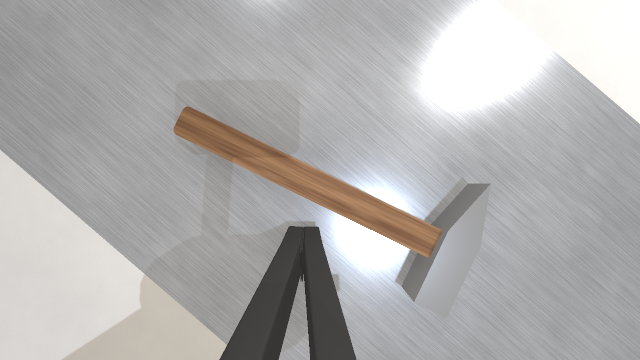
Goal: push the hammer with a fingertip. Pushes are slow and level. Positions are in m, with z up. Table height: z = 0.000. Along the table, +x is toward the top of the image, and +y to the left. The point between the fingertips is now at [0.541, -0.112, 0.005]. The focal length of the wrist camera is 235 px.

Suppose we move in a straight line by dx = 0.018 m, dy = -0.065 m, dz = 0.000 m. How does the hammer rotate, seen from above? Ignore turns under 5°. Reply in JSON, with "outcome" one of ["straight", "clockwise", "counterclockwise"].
{"outcome": "clockwise"}
